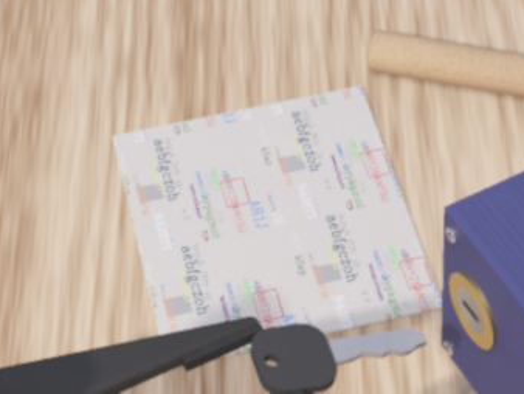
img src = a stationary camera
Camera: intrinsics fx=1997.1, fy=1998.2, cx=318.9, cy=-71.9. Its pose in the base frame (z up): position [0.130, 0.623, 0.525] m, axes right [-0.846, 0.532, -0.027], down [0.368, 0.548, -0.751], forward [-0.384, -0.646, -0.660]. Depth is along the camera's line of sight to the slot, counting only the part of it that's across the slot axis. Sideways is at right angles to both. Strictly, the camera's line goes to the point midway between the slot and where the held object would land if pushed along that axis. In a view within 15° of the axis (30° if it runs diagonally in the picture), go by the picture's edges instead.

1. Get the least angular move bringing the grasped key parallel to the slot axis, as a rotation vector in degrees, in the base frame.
[1, 11, 11]

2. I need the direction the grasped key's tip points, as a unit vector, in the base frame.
[-0.95, 0.25, -0.19]

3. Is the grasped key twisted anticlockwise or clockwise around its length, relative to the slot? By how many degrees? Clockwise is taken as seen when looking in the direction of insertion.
Clockwise, 2 degrees

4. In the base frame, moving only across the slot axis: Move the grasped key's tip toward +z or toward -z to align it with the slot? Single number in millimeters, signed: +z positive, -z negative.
3.0

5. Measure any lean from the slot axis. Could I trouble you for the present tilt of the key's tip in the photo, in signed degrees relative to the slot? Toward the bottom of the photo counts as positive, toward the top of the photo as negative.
+15°

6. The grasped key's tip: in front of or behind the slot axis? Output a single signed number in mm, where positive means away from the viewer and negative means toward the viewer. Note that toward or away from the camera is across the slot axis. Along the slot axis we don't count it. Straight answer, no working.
2.5

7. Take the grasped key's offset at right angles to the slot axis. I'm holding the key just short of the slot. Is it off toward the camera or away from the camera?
It's off away from the camera.

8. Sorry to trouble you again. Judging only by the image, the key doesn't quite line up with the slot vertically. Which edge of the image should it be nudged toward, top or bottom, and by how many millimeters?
Top, 1.7 mm

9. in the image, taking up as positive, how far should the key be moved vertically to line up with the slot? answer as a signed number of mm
+1.7 mm

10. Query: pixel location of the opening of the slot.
(470, 311)

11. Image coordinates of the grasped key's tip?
(425, 340)

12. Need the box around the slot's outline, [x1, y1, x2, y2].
[462, 298, 478, 324]

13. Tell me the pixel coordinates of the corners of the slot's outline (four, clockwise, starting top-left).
(463, 298), (478, 318), (478, 324), (462, 303)

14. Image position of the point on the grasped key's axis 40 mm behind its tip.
(286, 360)

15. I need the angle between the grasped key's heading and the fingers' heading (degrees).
15 degrees

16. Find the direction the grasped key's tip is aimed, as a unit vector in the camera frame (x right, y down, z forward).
[0.94, -0.07, 0.33]

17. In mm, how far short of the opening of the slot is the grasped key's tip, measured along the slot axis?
14.6 mm

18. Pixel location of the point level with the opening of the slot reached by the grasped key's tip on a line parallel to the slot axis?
(470, 318)

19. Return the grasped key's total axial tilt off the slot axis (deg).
16 degrees
